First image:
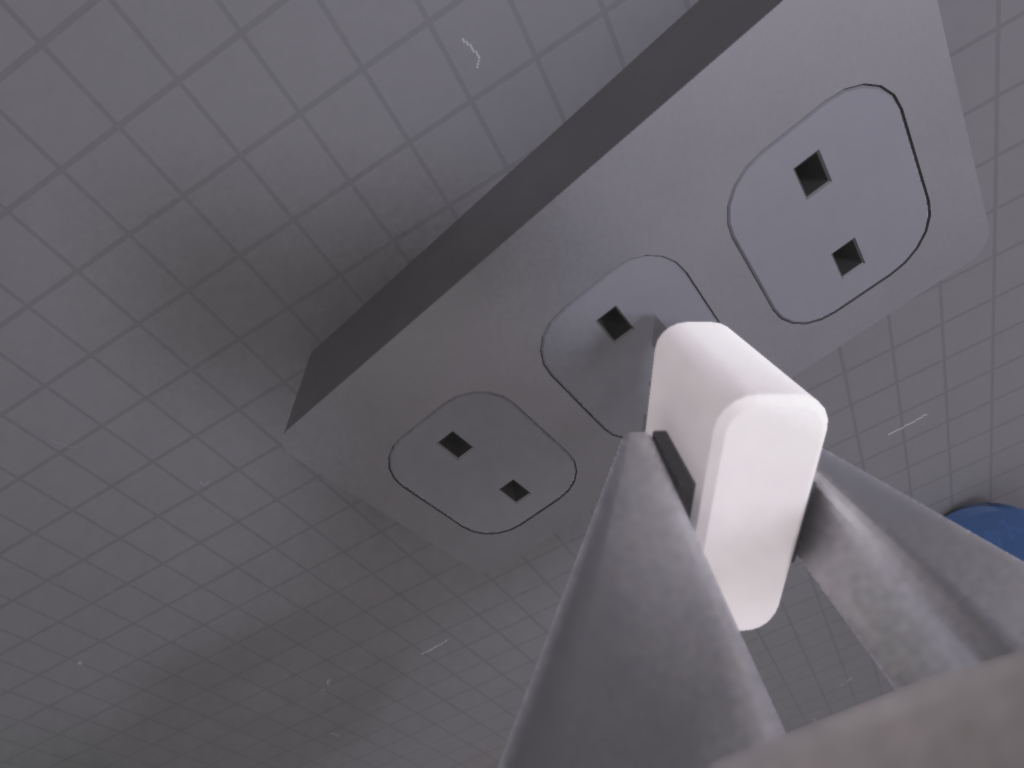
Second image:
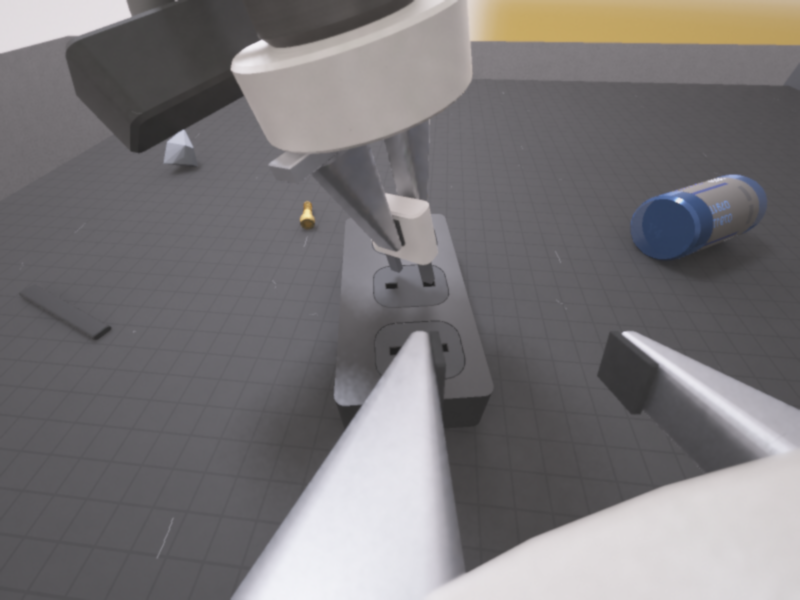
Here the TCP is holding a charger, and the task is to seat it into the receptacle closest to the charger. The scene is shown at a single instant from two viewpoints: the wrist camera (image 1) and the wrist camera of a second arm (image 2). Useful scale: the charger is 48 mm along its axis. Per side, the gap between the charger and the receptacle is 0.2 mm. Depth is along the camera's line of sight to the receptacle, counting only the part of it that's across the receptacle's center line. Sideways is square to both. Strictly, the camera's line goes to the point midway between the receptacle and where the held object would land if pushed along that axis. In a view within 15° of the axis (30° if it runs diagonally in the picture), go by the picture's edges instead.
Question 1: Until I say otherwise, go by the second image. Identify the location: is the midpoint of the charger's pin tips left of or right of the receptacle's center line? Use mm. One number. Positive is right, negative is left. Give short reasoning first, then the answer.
Leading end at (412, 275), receptacle at (410, 284)
Gap along the axis ≈ 7.7 mm
Pushed straight in, it lands at (412, 284)
Its miss has a component of 1.8 px right
Scale that way ≈ 1.71 px/mm
Offset = 1.8 / 1.71 = 1.1 mm
So: +1.1

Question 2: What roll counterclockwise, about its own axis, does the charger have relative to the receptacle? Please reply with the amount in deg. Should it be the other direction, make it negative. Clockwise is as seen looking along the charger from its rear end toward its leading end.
-40

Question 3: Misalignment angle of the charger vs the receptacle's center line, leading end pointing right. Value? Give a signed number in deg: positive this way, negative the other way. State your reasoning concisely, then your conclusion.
Leading end at (412, 275)
30 mm back along its center line: (400, 233)
If it were straight, that would be at (413, 231)
The difference has a component of 13.4 px left
At about 1.99 px/mm, that's 13.4 / 1.99 = 6.7 mm
Its rear end leans asin(6.7 / 30) = 13° that way, so its leading end points right
So: +13

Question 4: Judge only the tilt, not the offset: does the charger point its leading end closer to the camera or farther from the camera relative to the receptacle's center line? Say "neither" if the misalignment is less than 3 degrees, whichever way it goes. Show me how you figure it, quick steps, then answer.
Leading end at (412, 275)
30 mm back along its center line: (400, 233)
If it were straight, that would be at (413, 231)
The difference has a component of 1.0 px closer to the camera
At about 1.19 px/mm, that's 1.0 / 1.19 = 0.8 mm
Its rear end leans asin(0.8 / 30) = 2° that way, so its leading end points farther from the camera
So: neither
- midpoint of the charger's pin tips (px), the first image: (656, 379)
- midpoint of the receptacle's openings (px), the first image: (641, 357)
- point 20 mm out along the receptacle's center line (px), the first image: (678, 411)
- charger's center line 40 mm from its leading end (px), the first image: (728, 492)
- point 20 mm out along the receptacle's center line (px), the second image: (411, 258)
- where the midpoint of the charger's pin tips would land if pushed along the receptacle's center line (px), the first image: (643, 360)
